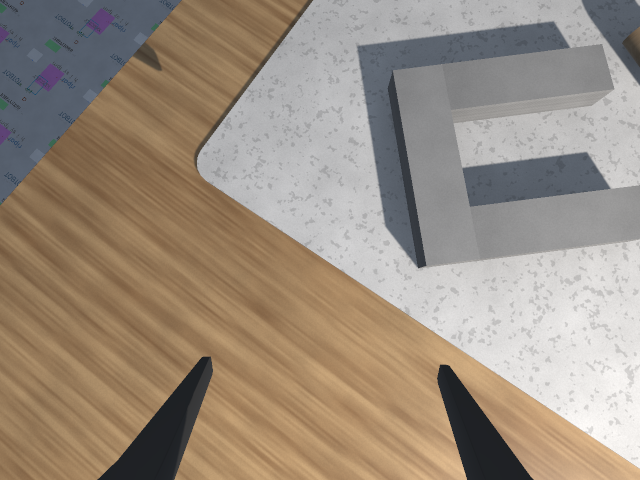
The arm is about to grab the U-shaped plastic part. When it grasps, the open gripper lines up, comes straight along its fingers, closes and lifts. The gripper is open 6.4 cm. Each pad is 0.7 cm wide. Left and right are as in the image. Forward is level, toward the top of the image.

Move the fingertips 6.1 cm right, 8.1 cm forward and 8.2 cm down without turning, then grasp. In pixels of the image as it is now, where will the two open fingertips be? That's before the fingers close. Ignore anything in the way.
[380, 180] and [500, 182]

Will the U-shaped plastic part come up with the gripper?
No.
